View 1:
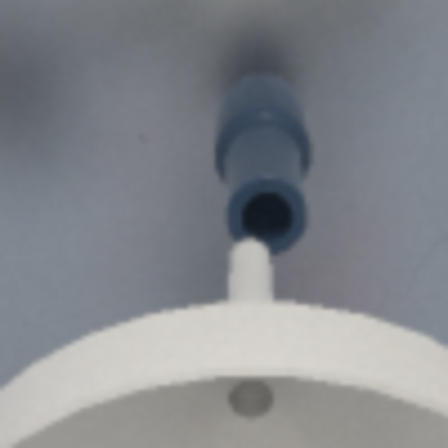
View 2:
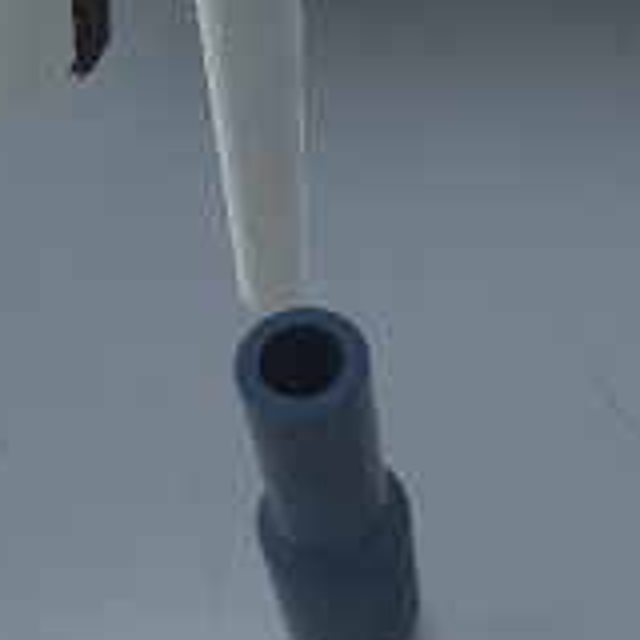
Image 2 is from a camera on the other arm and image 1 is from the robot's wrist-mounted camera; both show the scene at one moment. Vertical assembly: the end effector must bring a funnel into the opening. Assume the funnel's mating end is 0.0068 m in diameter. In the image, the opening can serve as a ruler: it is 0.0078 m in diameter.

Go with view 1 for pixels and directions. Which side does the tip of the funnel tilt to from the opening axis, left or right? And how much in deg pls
Right, 1°
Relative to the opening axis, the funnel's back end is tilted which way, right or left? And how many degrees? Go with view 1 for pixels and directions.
Left, 1°
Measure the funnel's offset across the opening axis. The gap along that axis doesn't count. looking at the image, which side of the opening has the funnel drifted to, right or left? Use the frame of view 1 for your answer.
left
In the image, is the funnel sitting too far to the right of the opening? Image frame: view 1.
No
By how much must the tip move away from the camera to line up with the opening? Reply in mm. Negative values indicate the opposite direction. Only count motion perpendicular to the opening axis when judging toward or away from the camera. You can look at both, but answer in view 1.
-0.2
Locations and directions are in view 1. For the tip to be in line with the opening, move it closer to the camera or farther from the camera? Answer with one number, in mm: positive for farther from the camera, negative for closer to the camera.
-0.2
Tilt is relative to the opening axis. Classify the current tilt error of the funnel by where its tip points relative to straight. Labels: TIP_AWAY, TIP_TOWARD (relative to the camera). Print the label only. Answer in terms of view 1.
TIP_TOWARD
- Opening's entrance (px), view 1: (266, 217)
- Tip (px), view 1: (249, 258)
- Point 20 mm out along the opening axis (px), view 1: (270, 267)
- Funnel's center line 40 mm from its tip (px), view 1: (251, 408)
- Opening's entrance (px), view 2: (301, 361)
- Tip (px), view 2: (274, 284)
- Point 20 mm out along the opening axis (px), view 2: (274, 223)
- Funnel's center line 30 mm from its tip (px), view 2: (251, 26)
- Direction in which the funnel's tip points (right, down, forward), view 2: [-0.09, 0.44, 0.89]
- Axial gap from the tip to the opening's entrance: 15.6 mm
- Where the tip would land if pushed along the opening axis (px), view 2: (295, 387)
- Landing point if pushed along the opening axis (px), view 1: (248, 220)
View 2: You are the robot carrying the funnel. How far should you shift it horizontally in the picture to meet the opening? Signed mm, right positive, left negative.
+0.9 mm
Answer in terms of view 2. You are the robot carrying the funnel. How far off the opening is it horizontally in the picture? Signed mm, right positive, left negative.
-0.9 mm
